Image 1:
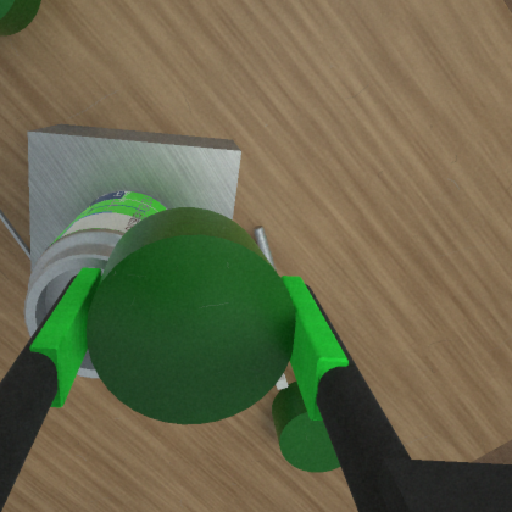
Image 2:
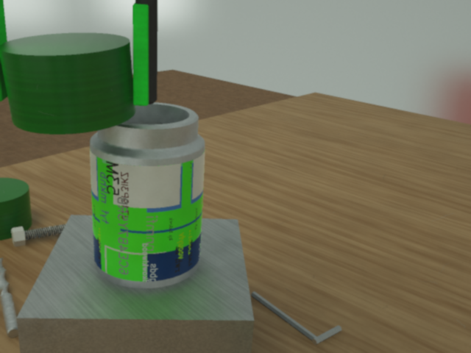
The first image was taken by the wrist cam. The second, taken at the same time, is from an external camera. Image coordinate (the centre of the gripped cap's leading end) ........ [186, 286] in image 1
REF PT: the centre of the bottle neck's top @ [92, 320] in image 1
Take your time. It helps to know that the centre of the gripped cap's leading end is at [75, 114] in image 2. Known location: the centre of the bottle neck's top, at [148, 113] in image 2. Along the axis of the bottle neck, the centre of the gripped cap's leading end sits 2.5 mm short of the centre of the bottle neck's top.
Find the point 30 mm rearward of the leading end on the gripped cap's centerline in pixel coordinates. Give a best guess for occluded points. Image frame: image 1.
[191, 332]

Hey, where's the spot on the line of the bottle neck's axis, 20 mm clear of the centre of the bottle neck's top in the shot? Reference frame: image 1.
[77, 354]

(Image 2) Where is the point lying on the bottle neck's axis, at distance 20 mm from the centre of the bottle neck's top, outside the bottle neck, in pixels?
[148, 72]

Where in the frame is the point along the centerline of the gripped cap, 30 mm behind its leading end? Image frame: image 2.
[66, 47]

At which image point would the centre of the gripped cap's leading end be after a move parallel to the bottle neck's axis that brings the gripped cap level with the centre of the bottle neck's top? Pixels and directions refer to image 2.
[76, 119]

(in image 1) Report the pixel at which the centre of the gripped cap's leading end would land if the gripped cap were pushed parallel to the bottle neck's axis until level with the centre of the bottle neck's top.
[186, 283]

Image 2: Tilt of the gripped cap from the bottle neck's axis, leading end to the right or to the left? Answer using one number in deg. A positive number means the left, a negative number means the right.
-4

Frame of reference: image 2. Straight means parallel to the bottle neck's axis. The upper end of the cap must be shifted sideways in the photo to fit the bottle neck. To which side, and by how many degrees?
Right, 4°

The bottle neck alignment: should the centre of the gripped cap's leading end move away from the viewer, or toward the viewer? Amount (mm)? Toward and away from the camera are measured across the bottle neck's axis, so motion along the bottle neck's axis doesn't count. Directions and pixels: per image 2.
away, 13 mm

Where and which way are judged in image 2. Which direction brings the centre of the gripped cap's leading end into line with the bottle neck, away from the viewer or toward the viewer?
away

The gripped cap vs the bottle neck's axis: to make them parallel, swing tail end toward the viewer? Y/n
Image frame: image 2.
no

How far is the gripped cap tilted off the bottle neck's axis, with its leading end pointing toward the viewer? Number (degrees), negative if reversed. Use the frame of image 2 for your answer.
-3
